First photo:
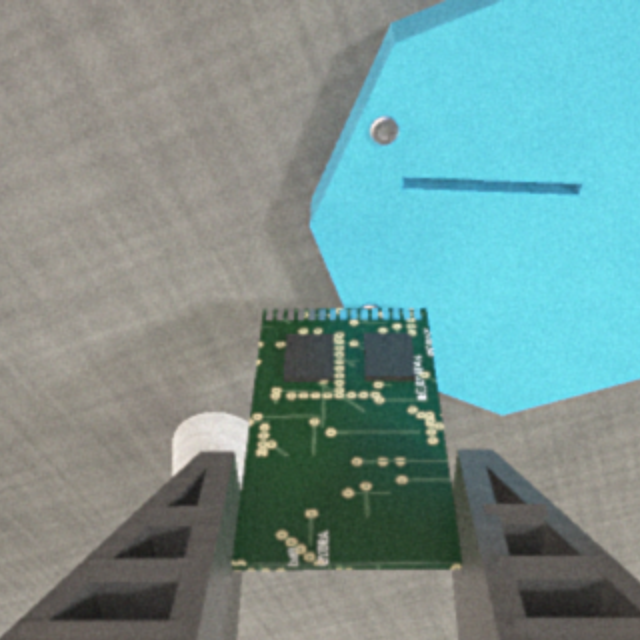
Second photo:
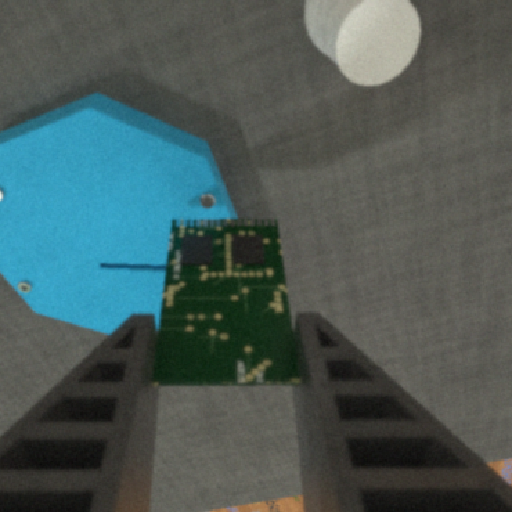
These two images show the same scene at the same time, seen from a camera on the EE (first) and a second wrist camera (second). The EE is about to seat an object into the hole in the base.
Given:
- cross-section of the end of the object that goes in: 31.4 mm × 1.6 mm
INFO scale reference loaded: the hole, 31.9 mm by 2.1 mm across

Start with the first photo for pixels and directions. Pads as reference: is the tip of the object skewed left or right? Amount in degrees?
0°
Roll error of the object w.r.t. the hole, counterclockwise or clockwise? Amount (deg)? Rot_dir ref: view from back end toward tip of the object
3° counterclockwise
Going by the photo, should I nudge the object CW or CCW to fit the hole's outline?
Nudge it 3° CW.
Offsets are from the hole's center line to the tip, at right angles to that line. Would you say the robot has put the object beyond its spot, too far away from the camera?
Yes
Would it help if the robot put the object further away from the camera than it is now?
No
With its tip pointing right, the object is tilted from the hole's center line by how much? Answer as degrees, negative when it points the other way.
0
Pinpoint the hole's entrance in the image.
(492, 187)
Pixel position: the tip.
(345, 311)
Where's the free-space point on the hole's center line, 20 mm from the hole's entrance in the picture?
(509, 243)
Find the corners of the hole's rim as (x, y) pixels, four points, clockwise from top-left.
(403, 178), (582, 185), (579, 196), (402, 189)
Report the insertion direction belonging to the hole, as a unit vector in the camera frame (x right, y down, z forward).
[0.00, -0.71, 0.70]
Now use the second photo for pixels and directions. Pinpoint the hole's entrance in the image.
(147, 267)
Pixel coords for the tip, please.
(224, 220)
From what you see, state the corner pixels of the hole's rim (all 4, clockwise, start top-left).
(99, 264), (194, 266), (194, 271), (100, 268)
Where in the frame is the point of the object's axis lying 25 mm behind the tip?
(224, 273)
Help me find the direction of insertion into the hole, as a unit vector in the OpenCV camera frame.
[0.00, -0.71, 0.70]
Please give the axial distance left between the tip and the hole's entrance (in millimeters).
5.4
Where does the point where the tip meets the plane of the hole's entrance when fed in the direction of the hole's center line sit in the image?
(224, 211)
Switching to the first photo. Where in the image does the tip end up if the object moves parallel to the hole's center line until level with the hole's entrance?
(344, 295)
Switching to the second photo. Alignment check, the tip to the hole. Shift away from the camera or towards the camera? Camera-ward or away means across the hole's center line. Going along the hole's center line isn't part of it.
away
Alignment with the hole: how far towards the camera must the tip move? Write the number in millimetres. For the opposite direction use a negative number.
-25.2
